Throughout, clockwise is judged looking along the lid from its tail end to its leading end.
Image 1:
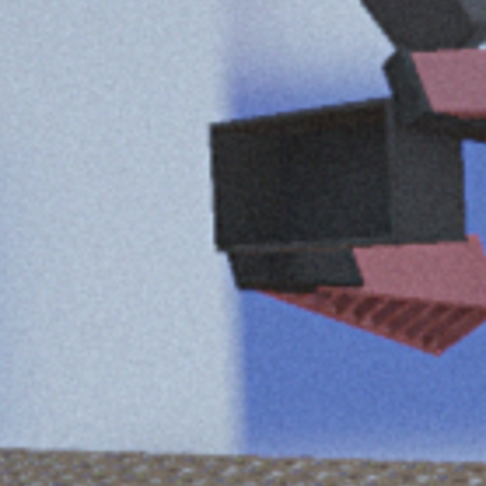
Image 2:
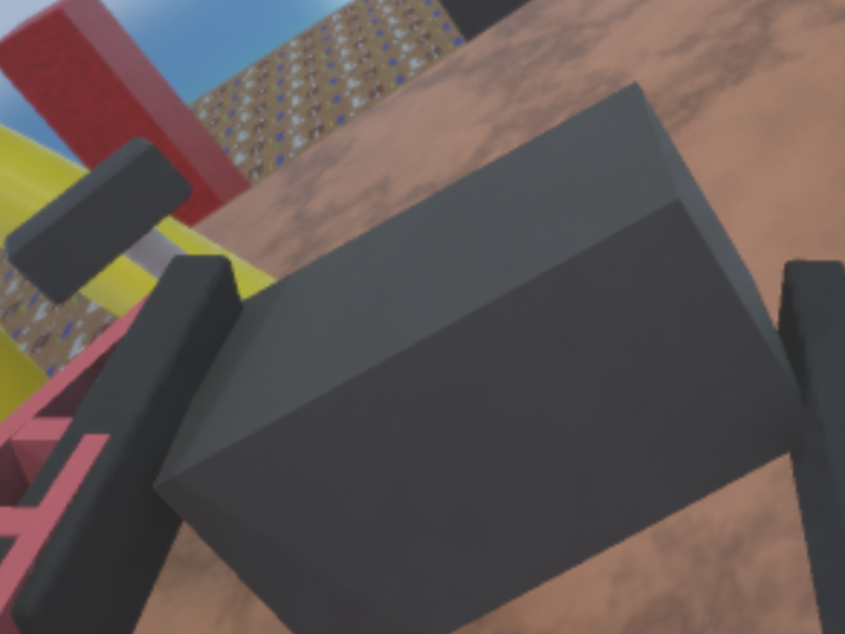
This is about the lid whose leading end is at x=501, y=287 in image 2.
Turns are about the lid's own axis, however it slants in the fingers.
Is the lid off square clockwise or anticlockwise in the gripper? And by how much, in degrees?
29° anticlockwise
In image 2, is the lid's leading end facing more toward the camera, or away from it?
away
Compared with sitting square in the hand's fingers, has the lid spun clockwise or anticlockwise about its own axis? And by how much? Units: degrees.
29° anticlockwise
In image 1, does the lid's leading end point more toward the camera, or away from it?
toward
